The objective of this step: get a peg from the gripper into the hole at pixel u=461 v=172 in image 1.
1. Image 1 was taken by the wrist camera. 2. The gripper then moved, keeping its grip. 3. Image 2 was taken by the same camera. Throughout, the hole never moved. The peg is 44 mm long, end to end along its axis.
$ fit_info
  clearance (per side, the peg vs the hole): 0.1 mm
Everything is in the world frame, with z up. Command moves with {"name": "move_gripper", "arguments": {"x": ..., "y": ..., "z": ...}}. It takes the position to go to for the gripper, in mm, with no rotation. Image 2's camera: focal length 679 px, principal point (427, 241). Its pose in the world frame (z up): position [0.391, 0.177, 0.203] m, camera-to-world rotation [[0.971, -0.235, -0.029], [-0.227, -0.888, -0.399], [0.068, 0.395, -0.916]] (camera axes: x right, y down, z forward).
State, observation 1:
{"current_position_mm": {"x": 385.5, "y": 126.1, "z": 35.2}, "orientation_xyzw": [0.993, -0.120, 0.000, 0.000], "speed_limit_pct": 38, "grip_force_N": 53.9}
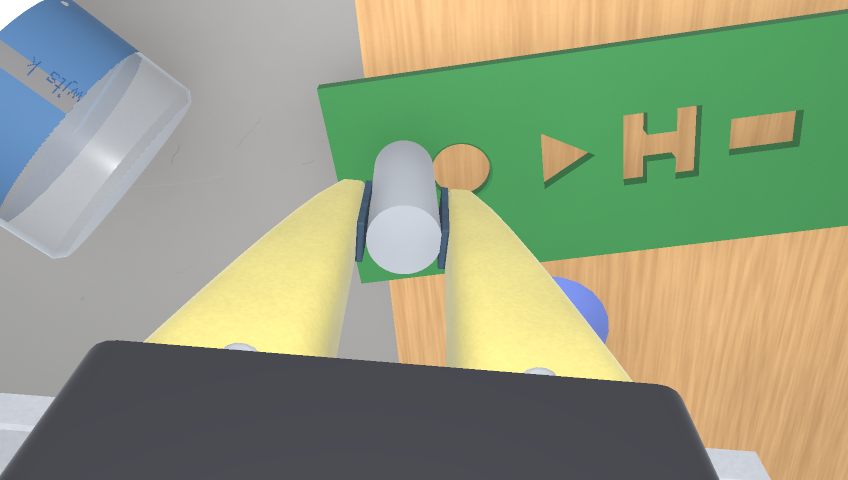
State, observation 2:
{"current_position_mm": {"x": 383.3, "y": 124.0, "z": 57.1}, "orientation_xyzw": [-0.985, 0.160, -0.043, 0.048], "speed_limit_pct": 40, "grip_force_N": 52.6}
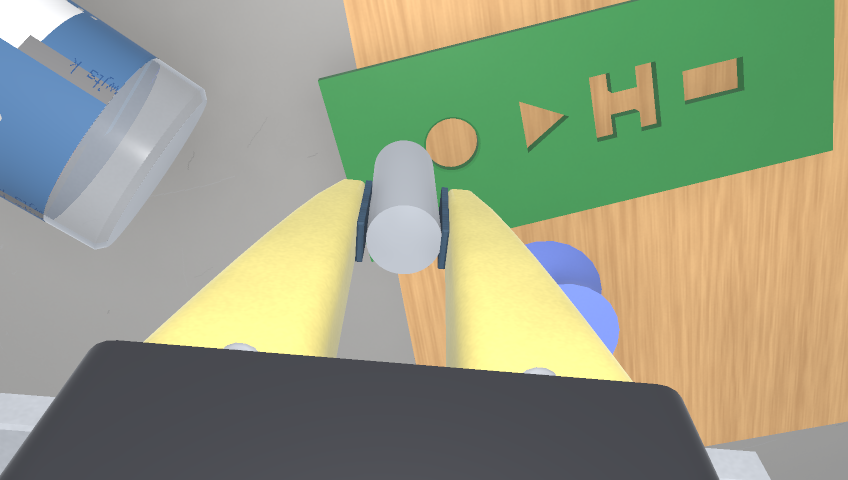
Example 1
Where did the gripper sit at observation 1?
{"x": 385.5, "y": 126.1, "z": 35.2}
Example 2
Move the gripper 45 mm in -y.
{"name": "move_gripper", "arguments": {"x": 383.3, "y": 79.0, "z": 57.1}}
